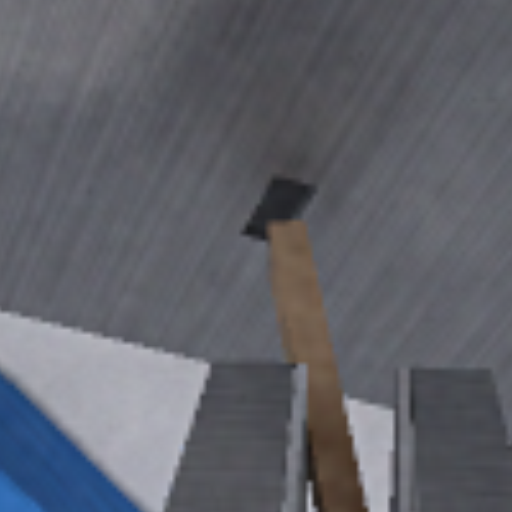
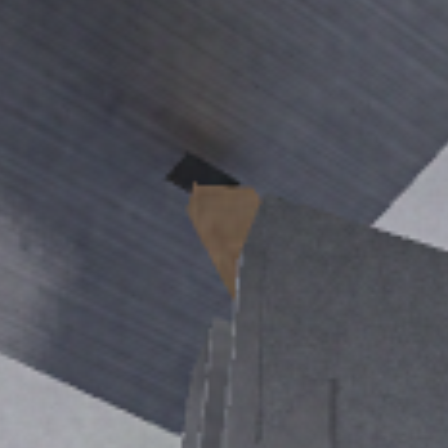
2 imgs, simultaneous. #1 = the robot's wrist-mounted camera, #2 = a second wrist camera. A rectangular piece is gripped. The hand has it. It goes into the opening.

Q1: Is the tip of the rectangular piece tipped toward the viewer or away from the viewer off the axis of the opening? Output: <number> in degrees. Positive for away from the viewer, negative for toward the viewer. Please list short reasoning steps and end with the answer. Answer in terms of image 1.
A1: Tip at x=286, y=248
20 mm back along its center line: x=320, y=415
If it were straight, that would be at x=296, y=409
The difference has a component of 8.9 px away from the viewer
At about 7.12 px/mm, that's 8.9 / 7.12 = 1.2 mm
Its rear end leans asin(1.2 / 20) = 3° that way, so its tip points toward the viewer
Final answer: -3
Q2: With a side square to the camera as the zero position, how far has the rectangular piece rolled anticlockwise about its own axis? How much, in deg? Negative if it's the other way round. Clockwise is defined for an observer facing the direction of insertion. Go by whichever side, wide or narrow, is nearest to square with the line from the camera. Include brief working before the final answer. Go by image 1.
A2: Across its tip, its midline runs from x=268, y=250 to x=304, y=246
Square to the camera, that would run from x=268, y=251 to x=304, y=244
So it's rolled about 8° clockwise
Final answer: -8
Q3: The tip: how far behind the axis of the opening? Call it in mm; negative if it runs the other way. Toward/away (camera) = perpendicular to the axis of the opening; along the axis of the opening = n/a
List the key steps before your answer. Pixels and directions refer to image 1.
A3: Image 1: tip at x=286, y=248, opening at x=278, y=211
Image 2: tip at x=219, y=199, opening at x=202, y=180
Let g be the gap along the axis, d the offset away from image 1's camera, and s the offset to the right in image 1
s ≈ 0.5 mm
In image 1 it looks 3.5 mm out along the axis: 0.68 g + 0.73 d = 3.5
In image 2 it looks 1.1 mm across the axis (right is positive): 0.86 d + 0.51 s = 1.1
Solving: g = 4.1 mm, d = 1.0 mm
Final answer: 1.0
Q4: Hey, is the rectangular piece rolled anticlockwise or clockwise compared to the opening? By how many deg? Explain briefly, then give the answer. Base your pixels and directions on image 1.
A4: Across its tip, its midline runs from x=268, y=250 to x=304, y=246
Matched to the opening, that would run from x=269, y=245 to x=302, y=251
So it's rolled about 24° anticlockwise
Final answer: anticlockwise, 24°
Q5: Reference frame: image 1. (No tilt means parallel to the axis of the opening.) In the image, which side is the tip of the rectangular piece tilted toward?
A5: Left
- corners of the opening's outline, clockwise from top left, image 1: x=274, y=174, x=317, y=188, x=282, y=246, x=240, y=234
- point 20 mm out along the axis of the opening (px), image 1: x=288, y=366
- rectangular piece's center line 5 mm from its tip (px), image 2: x=234, y=224
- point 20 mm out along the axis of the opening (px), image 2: x=246, y=301
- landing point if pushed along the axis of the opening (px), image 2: x=211, y=177
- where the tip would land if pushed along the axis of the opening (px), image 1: x=284, y=218
